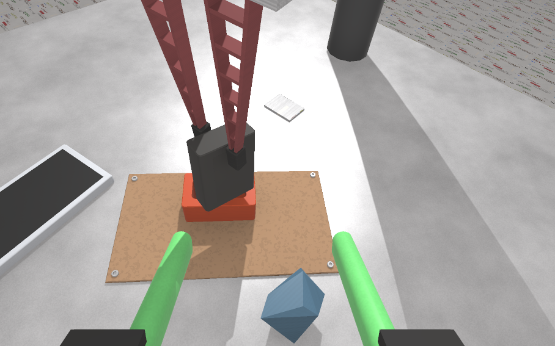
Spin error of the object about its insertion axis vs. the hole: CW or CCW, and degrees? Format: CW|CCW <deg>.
CCW 32

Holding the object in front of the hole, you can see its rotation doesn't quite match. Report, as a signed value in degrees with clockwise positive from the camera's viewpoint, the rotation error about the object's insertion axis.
-32 degrees

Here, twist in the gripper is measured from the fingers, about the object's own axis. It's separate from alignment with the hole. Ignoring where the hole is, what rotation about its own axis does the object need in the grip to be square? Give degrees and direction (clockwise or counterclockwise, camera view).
15° counterclockwise

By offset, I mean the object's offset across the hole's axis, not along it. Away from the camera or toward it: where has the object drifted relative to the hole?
Toward it

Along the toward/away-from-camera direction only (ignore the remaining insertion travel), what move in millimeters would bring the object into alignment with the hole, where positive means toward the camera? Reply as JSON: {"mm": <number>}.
{"mm": -11.3}

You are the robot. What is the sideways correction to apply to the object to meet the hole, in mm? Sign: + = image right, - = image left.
-4.0 mm

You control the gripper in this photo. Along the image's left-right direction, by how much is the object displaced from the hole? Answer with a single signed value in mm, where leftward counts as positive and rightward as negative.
-4.0 mm

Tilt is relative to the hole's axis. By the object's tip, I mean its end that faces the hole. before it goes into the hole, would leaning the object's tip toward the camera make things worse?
yes

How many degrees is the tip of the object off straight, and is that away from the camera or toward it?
4°, toward the camera
